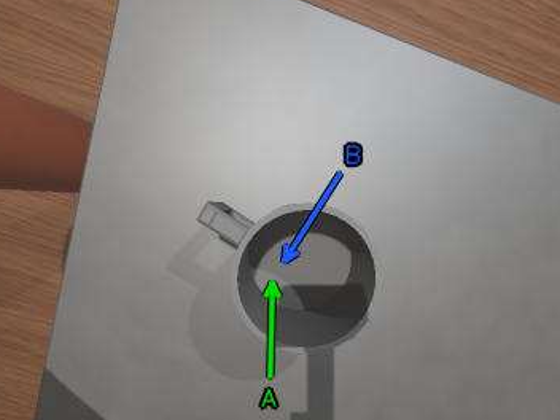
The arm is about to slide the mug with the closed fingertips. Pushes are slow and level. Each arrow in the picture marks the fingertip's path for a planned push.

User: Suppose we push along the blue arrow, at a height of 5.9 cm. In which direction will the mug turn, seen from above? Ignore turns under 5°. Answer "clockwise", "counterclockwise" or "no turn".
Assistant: counterclockwise
